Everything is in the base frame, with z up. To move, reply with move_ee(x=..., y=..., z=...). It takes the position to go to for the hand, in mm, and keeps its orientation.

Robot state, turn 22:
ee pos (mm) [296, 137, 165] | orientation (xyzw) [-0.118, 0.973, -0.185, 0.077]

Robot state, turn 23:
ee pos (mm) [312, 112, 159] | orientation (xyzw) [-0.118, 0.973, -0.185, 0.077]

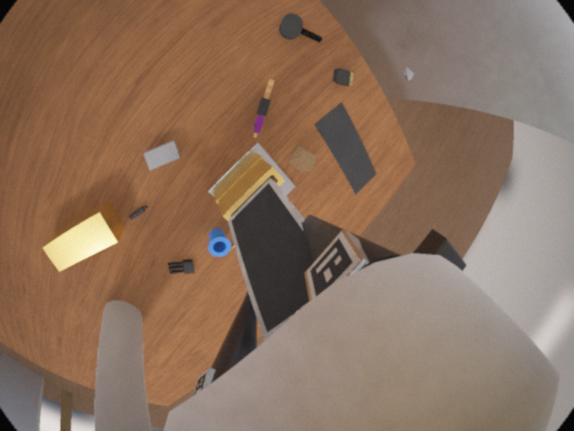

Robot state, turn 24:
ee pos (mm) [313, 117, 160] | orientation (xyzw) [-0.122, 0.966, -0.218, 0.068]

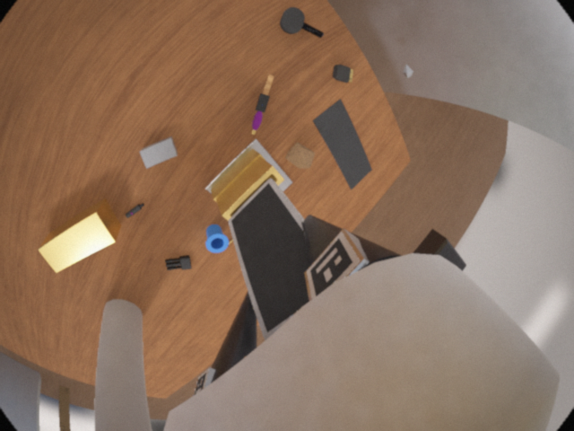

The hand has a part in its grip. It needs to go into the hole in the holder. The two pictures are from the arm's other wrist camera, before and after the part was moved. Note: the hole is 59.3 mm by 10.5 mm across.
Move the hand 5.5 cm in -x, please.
move_ee(x=258, y=117, z=160)
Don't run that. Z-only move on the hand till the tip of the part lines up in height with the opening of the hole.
move_ee(x=313, y=117, z=146)
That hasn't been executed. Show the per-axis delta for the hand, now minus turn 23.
[1, 5, 1]
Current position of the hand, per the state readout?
[313, 117, 160]
